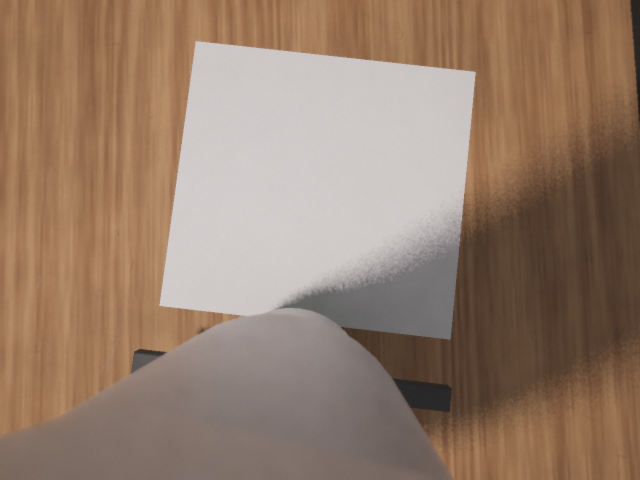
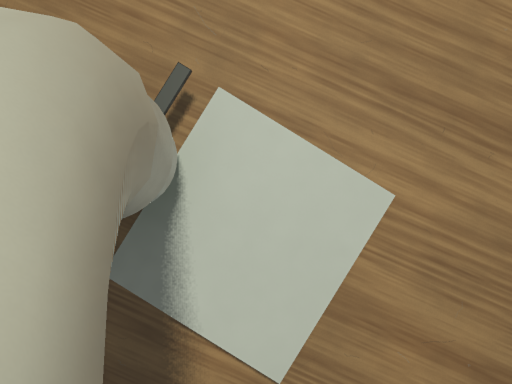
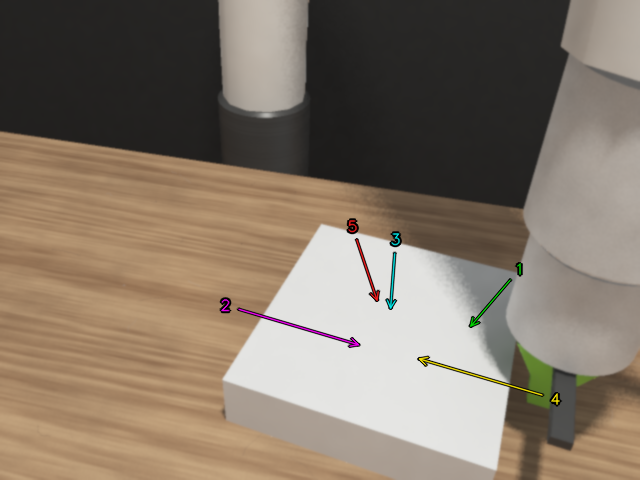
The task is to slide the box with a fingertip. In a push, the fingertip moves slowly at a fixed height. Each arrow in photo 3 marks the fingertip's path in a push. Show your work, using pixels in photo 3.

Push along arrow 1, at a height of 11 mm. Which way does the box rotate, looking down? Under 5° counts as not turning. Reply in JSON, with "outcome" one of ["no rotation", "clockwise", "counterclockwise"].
Center of mass: (387, 342)
Path: (510, 279) to (470, 326)
Looking along the push, its line passes 28 mm left of the center of mass.
Pushing on the left turns it clockwise.
Answer: {"outcome": "clockwise"}
